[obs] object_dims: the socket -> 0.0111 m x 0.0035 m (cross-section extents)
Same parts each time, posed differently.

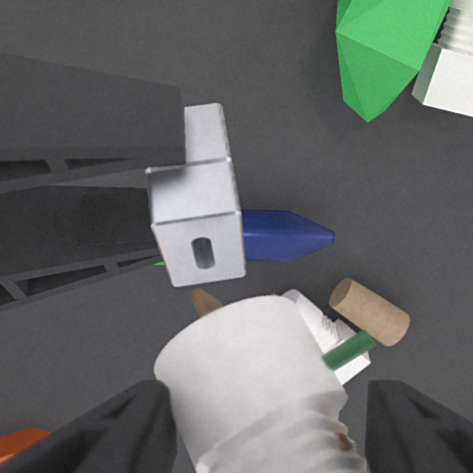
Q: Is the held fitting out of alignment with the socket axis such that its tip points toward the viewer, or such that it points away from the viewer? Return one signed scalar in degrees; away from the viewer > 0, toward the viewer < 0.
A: 3
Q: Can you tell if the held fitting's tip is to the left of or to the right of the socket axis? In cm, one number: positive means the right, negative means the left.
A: -0.1
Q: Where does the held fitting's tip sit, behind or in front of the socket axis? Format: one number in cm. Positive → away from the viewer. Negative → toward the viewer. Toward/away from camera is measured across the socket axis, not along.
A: -0.2
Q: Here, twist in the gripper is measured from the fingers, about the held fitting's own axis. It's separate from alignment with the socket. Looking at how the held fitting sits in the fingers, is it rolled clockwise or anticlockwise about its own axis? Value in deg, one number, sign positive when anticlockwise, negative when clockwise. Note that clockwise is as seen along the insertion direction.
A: 24
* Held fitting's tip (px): [205, 298]

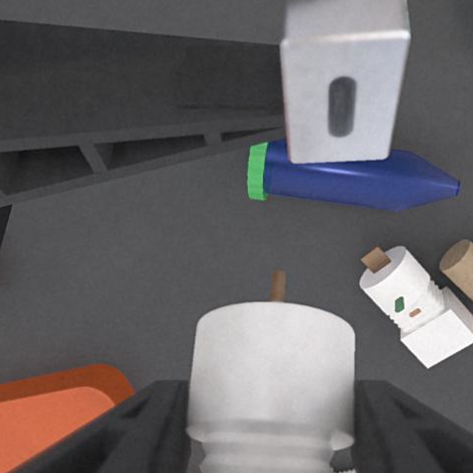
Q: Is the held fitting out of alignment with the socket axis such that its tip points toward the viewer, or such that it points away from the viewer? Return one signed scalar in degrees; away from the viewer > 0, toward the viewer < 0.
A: 1
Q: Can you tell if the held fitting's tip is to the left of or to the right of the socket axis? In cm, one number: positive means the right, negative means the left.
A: -1.0
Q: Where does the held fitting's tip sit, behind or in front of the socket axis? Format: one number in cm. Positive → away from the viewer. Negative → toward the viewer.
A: 2.7
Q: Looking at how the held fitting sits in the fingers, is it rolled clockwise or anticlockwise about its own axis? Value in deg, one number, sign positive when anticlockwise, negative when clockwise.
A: 0
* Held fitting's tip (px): [278, 282]

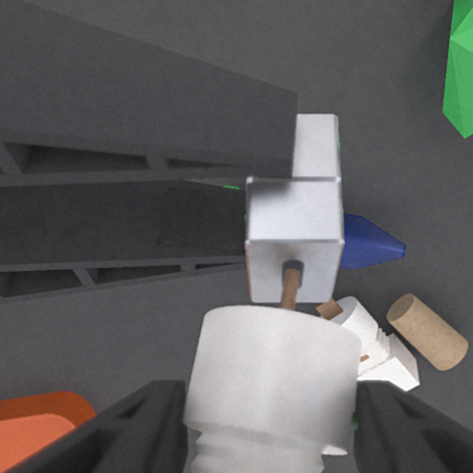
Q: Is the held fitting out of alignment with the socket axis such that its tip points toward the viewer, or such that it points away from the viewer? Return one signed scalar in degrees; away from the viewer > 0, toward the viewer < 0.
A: -5
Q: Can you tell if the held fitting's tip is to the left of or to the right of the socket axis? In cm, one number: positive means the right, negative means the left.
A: 0.0
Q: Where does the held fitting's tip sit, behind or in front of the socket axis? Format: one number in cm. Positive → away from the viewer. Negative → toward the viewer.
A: 0.0
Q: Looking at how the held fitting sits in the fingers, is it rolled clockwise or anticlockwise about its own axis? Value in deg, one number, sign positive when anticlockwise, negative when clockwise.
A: 0
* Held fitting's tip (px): [292, 279]

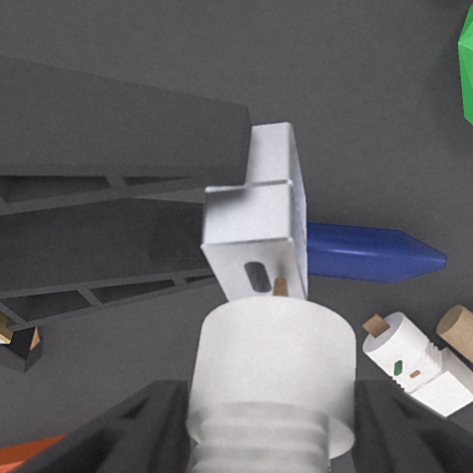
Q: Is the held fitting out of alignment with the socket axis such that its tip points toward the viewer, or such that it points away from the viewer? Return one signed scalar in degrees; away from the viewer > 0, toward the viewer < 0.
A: 7
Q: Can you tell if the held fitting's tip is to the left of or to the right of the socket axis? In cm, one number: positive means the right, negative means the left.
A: 0.4
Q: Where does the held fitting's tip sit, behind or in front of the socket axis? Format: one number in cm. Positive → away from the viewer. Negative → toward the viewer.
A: 0.2
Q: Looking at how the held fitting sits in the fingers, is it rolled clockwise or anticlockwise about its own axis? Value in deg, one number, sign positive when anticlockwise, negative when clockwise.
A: 6
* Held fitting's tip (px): [282, 292]

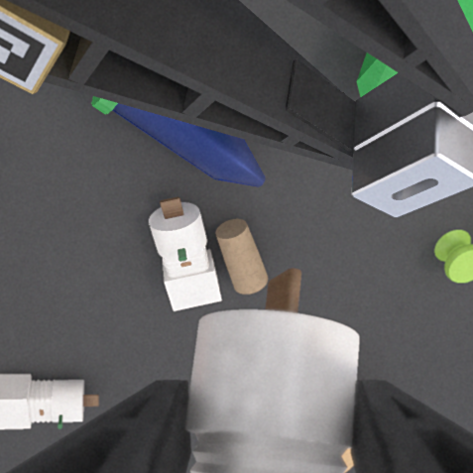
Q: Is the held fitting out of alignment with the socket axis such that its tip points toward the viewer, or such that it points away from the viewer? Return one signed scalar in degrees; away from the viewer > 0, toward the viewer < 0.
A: -2
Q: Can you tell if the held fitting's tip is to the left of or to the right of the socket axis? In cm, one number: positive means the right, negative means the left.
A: -2.2
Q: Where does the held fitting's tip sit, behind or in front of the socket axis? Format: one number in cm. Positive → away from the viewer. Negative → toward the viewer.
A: -2.1
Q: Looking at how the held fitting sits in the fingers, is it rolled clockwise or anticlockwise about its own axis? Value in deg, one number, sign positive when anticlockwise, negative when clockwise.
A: -24
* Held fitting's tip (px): [284, 276]

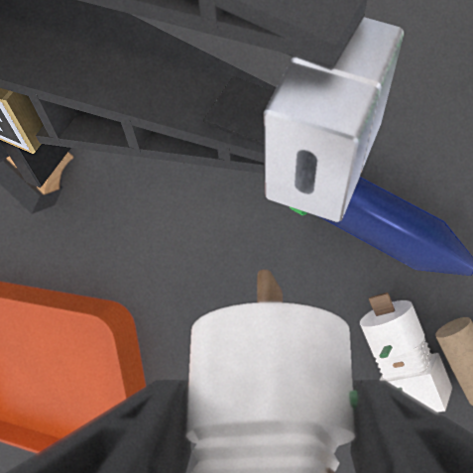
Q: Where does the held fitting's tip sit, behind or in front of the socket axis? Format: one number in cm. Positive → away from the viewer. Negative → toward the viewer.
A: 0.9
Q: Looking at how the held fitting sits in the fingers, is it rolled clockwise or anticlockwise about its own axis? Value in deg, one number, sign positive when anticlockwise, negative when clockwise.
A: 15
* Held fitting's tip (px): [270, 282]

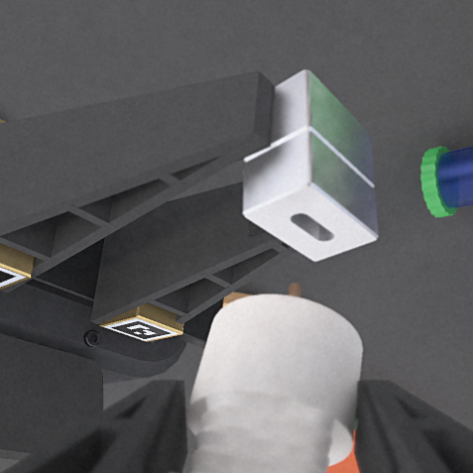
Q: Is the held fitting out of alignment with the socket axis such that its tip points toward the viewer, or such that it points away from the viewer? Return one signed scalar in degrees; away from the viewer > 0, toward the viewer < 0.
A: 15
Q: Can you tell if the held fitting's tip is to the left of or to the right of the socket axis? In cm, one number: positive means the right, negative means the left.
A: -0.4
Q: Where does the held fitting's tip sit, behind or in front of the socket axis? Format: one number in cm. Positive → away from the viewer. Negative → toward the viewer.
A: 0.4
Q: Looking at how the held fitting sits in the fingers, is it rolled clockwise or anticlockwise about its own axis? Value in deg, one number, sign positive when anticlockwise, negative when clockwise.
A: -2
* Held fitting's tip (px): [294, 299]
